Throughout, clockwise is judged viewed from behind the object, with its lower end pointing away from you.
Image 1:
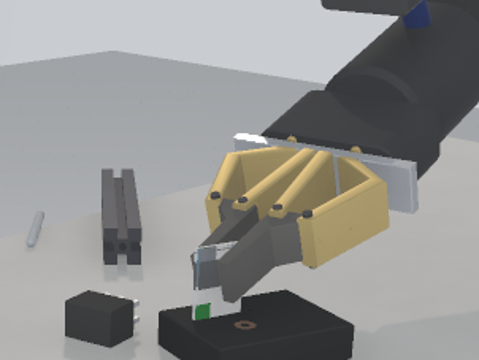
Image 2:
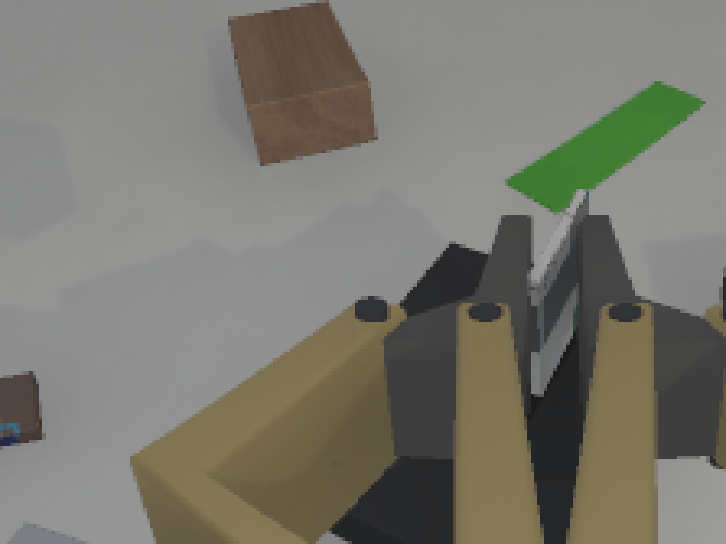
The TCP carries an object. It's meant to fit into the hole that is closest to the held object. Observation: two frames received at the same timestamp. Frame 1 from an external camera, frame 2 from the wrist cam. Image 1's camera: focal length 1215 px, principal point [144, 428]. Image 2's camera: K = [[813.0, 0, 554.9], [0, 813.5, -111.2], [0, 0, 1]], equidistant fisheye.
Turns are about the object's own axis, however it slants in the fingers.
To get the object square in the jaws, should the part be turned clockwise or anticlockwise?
anticlockwise
